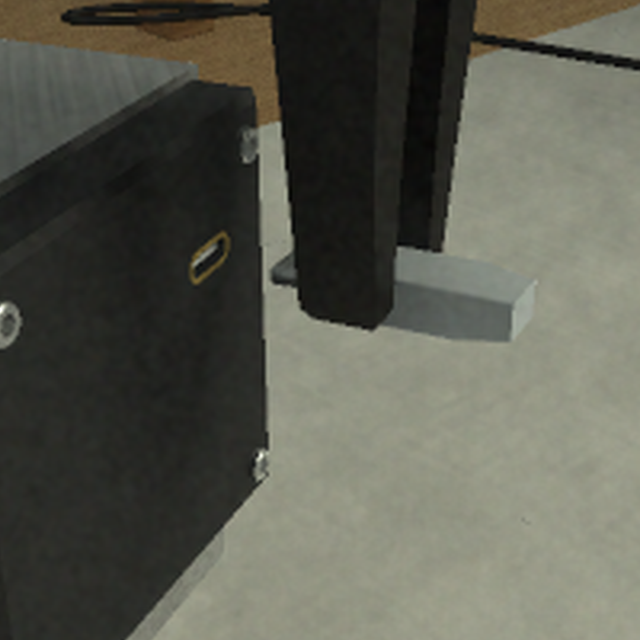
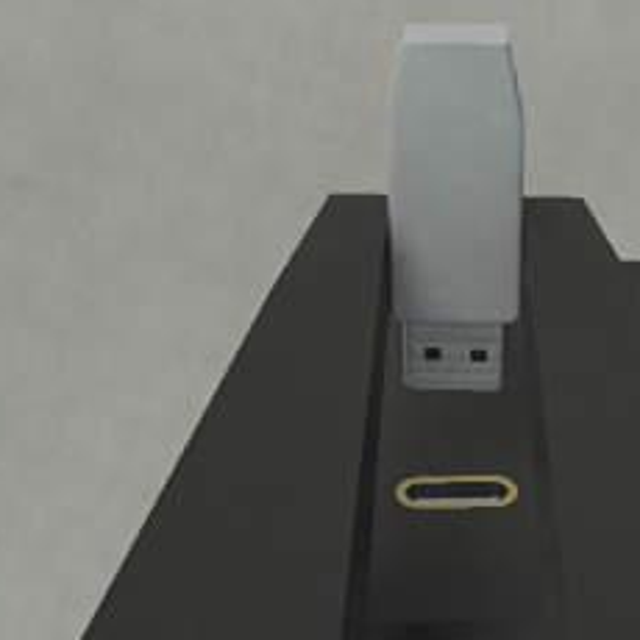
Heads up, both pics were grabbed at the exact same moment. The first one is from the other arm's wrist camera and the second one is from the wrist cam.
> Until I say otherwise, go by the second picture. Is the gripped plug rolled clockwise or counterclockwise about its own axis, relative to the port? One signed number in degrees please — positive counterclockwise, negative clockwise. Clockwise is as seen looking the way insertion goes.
-4
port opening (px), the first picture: [209, 257]
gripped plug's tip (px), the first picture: [284, 265]
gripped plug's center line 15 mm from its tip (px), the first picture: [401, 287]
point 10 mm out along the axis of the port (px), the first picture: [283, 271]
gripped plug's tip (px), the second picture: [455, 384]
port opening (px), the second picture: [456, 492]
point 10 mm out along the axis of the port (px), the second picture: [455, 380]
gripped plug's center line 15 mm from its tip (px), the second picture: [455, 210]
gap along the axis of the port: 10.2 mm
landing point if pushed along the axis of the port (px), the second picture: [456, 498]
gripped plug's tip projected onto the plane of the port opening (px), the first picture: [209, 251]
